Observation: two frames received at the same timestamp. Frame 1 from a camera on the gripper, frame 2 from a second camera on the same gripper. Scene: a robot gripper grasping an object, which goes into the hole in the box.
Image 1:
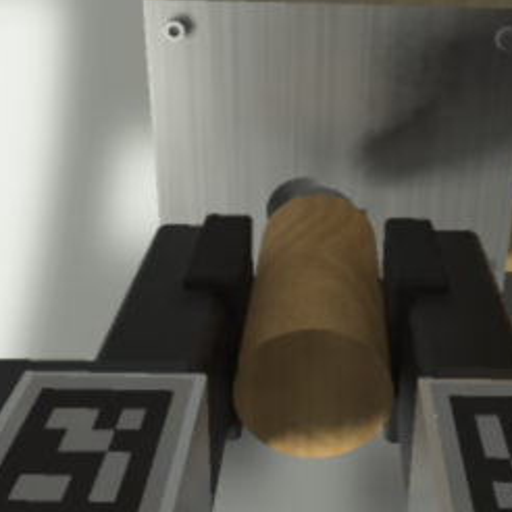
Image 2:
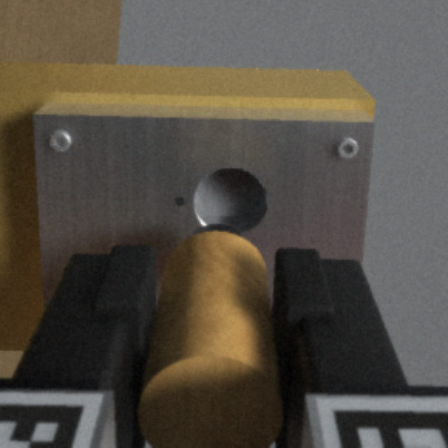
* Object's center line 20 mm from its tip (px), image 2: [213, 322]

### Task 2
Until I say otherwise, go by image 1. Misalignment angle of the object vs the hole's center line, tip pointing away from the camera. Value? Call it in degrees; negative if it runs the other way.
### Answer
3

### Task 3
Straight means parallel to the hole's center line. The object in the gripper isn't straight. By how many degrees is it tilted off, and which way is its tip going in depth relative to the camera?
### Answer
3°, tip away from the camera
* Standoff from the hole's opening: 10.3 mm
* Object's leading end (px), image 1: [319, 218]
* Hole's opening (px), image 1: [306, 212]
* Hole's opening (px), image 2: [230, 202]
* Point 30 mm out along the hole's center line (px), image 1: [298, 329]
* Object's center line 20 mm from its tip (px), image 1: [317, 294]
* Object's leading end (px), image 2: [216, 252]

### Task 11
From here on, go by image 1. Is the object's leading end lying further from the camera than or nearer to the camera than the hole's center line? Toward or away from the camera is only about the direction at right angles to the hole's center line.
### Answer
Nearer

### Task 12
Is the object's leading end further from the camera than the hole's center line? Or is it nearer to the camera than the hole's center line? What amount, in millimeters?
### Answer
6.0 mm nearer
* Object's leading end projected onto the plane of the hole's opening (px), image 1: [320, 186]
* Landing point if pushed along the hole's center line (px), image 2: [217, 227]

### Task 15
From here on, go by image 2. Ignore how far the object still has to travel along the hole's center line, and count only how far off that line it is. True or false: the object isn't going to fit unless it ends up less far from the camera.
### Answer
True

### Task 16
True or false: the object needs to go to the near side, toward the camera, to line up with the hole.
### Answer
True
